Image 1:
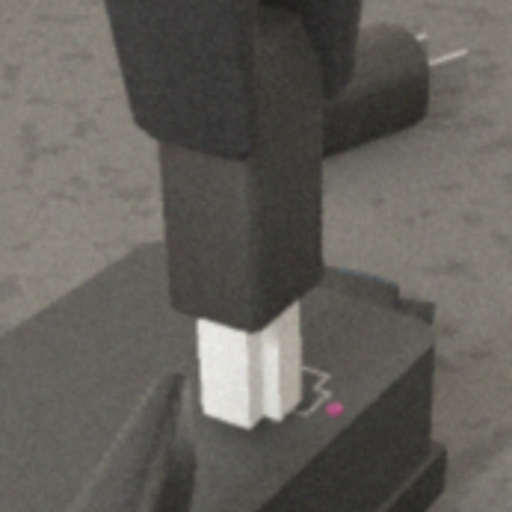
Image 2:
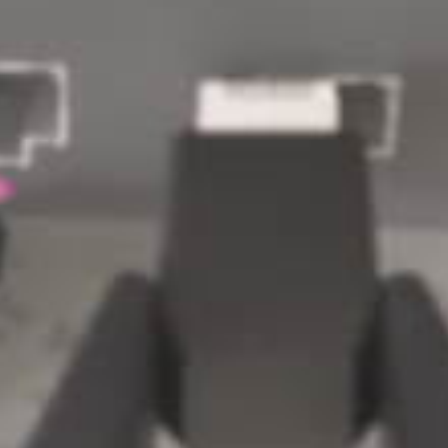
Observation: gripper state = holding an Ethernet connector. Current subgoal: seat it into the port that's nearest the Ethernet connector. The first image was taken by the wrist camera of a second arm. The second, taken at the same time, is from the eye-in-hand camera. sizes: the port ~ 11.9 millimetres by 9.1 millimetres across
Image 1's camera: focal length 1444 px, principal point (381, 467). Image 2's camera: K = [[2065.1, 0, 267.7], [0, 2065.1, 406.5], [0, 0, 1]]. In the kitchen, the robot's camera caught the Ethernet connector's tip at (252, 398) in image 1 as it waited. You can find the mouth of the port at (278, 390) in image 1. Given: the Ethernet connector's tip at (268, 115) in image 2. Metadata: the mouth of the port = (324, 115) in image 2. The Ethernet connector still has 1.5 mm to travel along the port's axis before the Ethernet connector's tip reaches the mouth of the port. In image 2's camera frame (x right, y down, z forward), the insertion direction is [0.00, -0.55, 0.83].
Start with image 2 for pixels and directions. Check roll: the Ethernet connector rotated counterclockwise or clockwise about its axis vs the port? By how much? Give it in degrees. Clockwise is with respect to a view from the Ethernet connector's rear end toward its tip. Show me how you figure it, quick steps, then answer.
Across its tip, its midline runs from (203, 115) to (333, 115)
Matched to the port, that would run from (203, 113) to (333, 117)
So it's rolled about 2° counterclockwise
Answer: 2 degrees counterclockwise
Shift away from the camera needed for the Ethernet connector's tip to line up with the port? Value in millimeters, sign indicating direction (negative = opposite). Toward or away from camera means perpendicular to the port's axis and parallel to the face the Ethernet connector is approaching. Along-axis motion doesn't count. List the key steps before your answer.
Image 2: tip at (268, 115), port at (324, 115)
Image 1: tip at (252, 398), port at (278, 390)
Let g be the gap along the axis, d the offset away from image 2's camera, and s the offset to the right in image 2
s ≈ -5.1 mm
In image 2 it looks -0.2 mm out along the axis: 0.43 g + 0.9 d + 0.03 s = -0.2
In image 1 it looks -0.9 mm out along the axis: 0.83 g - 0.29 d + 0.48 s = -0.9
Solving: g = 1.6 mm, d = -0.8 mm
Answer: +0.8
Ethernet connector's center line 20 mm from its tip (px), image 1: (246, 256)
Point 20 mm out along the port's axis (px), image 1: (275, 251)
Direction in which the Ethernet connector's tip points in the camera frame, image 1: [-0.02, 0.80, 0.60]
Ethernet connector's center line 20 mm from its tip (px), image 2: (268, 222)
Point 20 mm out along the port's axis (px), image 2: (329, 221)
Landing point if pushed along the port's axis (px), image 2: (268, 107)
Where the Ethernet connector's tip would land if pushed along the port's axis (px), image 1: (252, 408)
